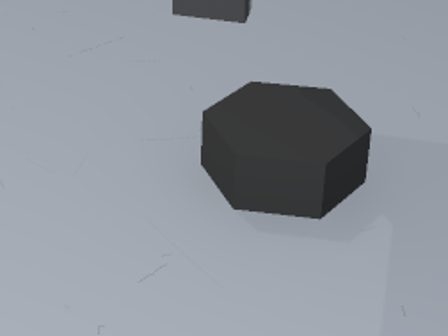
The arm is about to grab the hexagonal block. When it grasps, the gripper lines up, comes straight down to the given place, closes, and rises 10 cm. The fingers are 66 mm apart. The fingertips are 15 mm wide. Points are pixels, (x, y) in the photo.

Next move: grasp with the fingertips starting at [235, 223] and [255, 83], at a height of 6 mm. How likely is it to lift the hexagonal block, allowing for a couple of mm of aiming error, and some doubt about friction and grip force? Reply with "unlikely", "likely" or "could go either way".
likely
